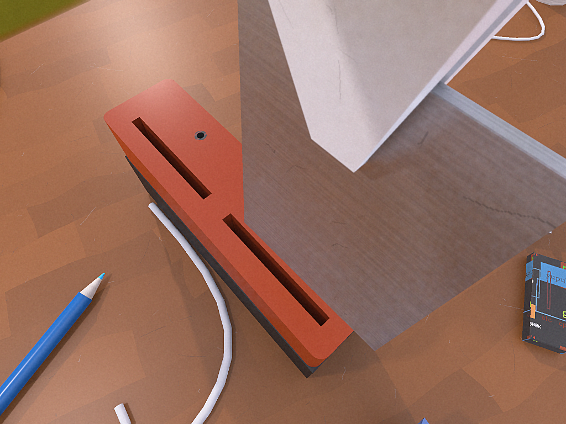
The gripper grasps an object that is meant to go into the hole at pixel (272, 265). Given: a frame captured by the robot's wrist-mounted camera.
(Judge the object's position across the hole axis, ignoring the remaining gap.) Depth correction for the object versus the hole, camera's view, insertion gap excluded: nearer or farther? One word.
farther

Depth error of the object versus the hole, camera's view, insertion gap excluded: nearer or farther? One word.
nearer

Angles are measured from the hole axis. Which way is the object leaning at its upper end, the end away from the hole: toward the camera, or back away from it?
Back away from it

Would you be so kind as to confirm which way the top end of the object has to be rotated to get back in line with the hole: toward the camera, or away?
Toward

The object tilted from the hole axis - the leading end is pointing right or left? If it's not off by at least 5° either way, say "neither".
neither

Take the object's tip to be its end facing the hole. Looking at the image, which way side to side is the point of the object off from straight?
Left

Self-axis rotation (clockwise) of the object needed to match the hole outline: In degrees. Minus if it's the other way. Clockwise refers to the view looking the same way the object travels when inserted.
1

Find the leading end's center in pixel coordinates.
[307, 278]

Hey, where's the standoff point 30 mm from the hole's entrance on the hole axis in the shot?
[271, 240]

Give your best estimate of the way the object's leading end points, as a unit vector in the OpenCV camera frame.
[-0.07, 0.52, 0.85]

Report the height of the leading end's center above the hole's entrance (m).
0.0306

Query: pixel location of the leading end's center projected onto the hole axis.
[271, 239]

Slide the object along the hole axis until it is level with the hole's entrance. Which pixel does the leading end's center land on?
[302, 299]
